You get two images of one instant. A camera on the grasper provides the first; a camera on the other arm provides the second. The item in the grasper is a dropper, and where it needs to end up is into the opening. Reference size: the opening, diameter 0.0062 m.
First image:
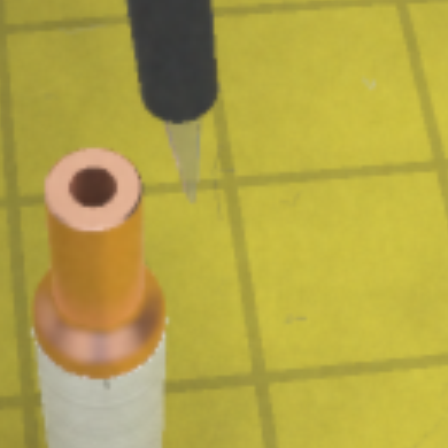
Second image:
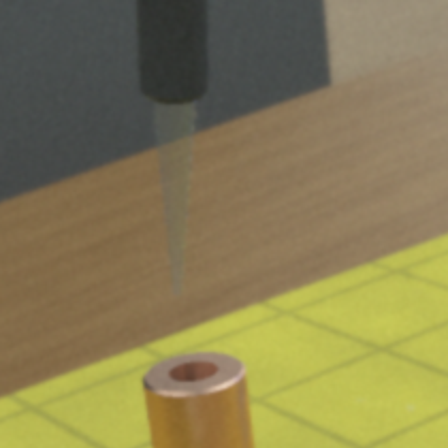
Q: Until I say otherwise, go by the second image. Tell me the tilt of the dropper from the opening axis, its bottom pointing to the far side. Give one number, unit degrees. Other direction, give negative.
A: 2
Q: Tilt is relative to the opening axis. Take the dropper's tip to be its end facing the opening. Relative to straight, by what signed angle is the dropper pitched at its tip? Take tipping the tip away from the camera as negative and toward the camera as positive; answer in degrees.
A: -2°
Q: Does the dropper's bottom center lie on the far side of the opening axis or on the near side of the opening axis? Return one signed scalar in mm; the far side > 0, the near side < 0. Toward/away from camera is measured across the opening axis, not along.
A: 13
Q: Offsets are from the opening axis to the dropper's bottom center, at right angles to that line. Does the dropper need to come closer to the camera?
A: Yes.
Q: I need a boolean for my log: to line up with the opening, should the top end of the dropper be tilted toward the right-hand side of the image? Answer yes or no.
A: no
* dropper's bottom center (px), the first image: x=191, y=199
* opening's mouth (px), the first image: x=93, y=187
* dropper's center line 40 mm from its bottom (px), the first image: x=171, y=19
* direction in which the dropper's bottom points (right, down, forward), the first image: [0.06, 0.40, 0.91]
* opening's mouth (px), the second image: x=193, y=371
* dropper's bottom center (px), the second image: x=177, y=294
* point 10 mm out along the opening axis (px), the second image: x=182, y=293
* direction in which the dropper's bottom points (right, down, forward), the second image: [-0.01, 0.89, 0.46]
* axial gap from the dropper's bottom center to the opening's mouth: 5 mm
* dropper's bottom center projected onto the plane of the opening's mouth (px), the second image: x=182, y=332
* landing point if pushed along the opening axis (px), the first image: x=190, y=221
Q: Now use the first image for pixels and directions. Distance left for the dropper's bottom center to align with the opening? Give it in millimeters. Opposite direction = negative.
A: 12
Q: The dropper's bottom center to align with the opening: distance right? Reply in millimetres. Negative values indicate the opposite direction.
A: -12
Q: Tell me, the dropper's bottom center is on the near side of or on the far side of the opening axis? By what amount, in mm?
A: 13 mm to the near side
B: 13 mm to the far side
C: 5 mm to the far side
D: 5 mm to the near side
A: D
